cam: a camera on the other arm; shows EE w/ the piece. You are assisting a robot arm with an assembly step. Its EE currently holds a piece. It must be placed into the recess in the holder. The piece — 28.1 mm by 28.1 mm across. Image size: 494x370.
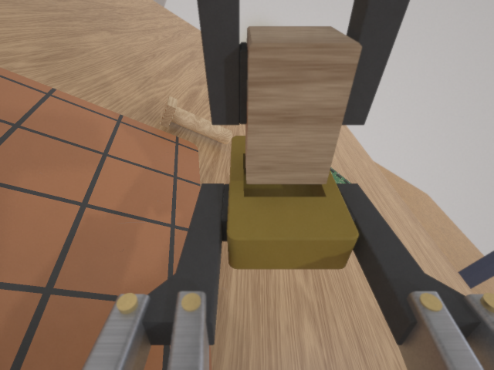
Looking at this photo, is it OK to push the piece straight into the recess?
Yes. It's lined up and straight, so push it straight in.
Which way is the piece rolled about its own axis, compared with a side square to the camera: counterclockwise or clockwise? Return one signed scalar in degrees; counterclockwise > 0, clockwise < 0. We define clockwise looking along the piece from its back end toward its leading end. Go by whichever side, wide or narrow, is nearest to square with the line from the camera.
+11
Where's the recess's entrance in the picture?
(280, 172)
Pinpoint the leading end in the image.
(281, 163)
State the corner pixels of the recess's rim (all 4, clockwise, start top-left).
(243, 153), (309, 153), (326, 197), (243, 197)
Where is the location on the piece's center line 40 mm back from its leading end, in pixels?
(294, 51)
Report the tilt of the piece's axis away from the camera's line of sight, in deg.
57°
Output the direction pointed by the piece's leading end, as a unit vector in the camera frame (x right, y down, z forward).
[0.00, 0.78, 0.63]
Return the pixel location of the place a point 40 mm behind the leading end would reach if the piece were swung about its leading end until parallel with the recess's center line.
(294, 51)
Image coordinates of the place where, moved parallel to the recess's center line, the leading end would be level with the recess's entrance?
(280, 172)
